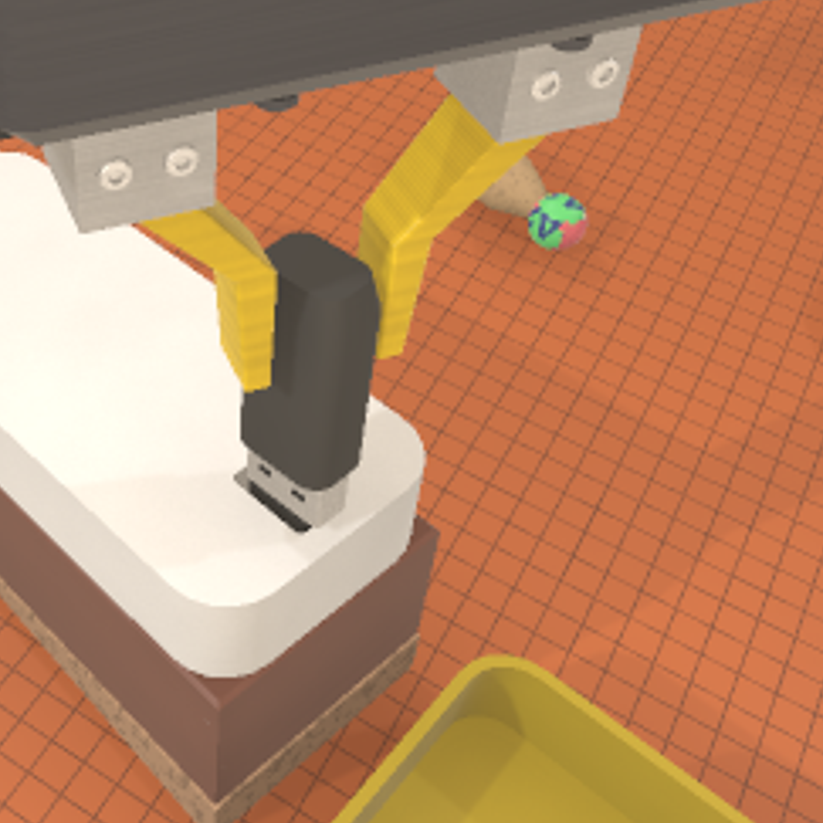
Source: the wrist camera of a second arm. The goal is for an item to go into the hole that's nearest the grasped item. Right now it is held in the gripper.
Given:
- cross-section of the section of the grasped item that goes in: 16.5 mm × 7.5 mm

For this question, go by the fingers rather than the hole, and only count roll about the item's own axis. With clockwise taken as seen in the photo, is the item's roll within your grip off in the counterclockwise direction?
Yes
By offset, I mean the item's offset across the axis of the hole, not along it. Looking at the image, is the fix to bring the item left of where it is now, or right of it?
The fix is to bring it left.
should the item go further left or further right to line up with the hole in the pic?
further left
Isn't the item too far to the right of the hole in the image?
Yes
